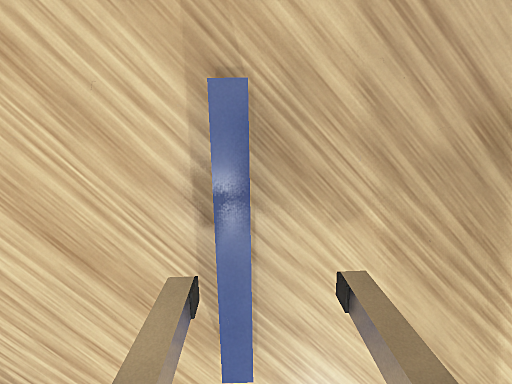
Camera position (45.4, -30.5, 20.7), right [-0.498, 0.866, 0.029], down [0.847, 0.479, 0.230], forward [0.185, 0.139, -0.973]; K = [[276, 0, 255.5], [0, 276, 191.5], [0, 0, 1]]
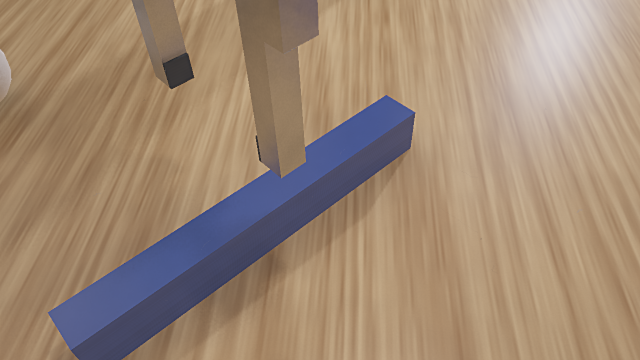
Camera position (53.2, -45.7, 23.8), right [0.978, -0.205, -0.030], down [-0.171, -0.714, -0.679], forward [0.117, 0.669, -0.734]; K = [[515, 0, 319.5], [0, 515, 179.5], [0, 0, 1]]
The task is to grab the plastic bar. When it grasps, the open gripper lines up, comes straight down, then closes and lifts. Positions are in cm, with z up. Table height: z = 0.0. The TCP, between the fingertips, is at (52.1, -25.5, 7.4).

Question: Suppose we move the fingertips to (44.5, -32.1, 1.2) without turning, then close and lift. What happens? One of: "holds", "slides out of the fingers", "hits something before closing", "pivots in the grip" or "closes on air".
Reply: holds

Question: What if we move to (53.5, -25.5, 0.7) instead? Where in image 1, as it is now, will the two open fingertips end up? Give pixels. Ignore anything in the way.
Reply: (205, 253) and (299, 250)

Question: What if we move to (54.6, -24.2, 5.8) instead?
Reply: (202, 314) and (321, 309)
